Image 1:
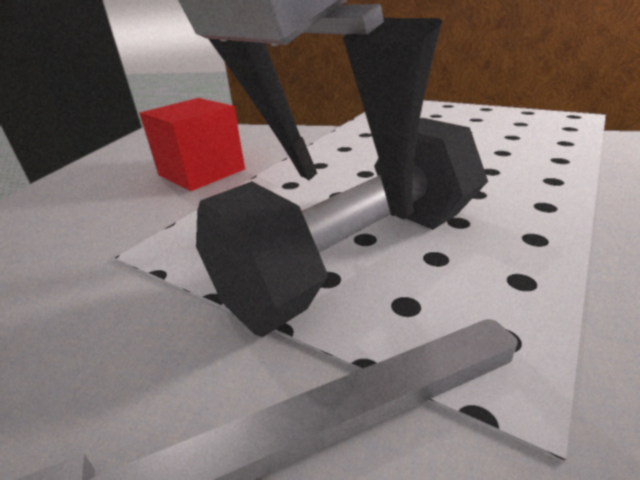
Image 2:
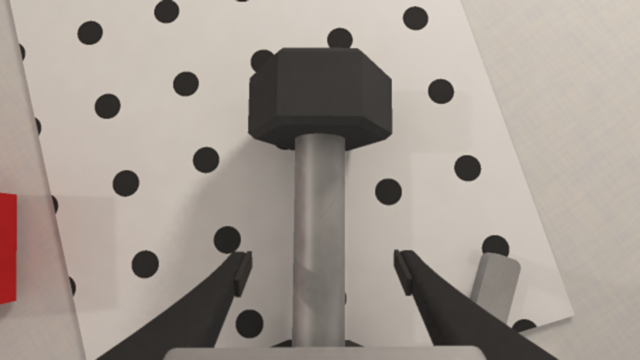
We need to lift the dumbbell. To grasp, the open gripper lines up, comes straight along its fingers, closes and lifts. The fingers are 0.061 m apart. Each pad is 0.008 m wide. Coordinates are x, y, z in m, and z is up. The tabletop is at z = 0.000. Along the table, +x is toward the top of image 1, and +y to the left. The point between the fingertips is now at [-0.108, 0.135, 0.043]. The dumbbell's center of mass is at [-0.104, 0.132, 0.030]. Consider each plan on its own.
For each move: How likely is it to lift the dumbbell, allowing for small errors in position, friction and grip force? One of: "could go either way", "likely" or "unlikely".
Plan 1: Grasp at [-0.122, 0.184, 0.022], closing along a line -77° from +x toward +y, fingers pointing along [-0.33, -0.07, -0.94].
unlikely
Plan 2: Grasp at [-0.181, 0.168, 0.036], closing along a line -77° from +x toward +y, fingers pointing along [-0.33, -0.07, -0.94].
unlikely
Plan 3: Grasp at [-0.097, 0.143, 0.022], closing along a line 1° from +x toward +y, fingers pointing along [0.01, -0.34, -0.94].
unlikely
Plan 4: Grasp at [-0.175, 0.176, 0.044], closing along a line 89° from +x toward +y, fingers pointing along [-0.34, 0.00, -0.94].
unlikely
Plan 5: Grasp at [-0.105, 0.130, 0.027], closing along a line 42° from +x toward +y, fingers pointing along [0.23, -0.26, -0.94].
likely
